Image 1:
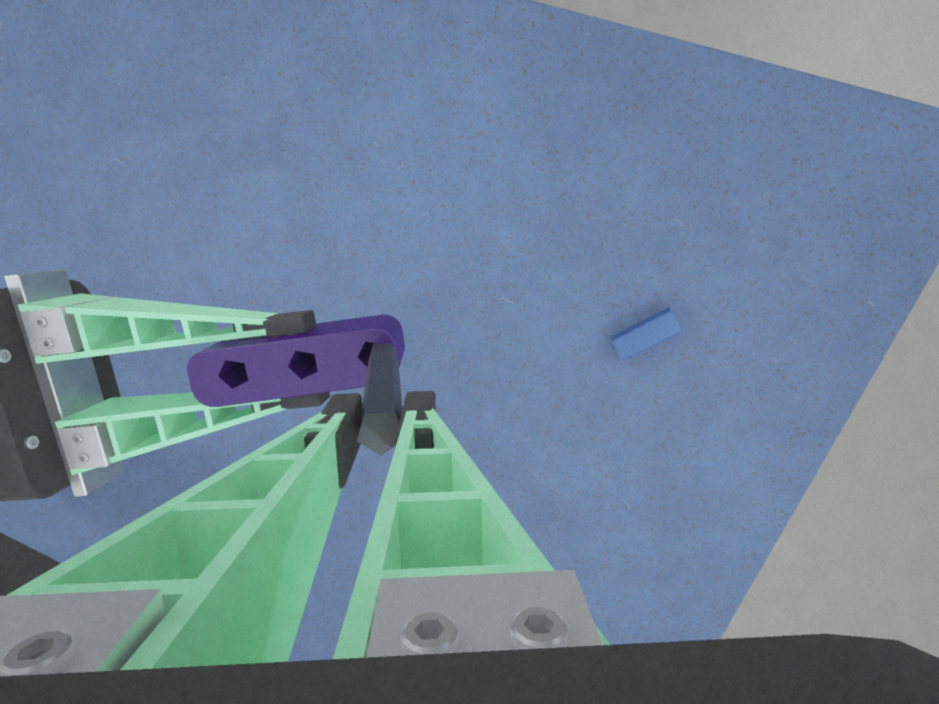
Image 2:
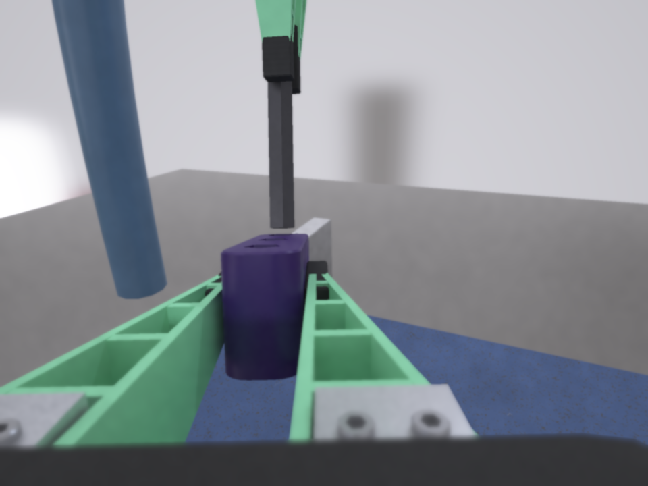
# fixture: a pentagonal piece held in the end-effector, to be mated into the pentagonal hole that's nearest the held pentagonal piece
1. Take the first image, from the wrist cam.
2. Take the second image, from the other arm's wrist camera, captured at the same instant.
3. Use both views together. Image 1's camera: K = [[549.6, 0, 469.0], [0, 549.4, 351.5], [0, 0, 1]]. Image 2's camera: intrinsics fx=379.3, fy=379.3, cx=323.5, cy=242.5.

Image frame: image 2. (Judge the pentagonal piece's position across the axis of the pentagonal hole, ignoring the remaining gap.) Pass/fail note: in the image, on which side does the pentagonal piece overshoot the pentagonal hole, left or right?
Right
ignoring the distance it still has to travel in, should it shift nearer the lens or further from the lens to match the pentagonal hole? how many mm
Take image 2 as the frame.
nearer the lens, 4.0 mm
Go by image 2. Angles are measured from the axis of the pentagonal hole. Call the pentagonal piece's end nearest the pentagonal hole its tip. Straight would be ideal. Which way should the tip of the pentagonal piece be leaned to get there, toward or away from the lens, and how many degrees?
Away from the lens, 6°
